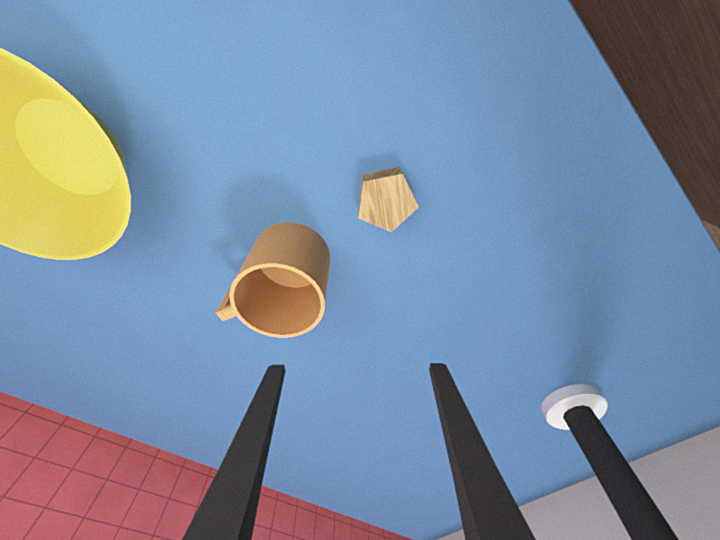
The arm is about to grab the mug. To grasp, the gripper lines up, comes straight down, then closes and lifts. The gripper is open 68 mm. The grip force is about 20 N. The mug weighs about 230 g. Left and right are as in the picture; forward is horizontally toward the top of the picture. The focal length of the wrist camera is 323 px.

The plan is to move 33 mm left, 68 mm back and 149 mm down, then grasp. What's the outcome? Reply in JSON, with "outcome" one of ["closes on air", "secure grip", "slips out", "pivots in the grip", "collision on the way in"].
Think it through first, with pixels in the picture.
Open fingertips: (287, 293) and (358, 293)
Their height above the table: 64 mm
Way in: clear.
The fingers overlap it by 19 mm from their tips.
Width at the pads: 3 mm
Once gripped, the pads press on it head-on.
Weight: about 230 g
Center of mass: (282, 275), 46 mm horizontally from the middle of where it's gripped
The pads can hold that.
Answer: {"outcome": "secure grip"}
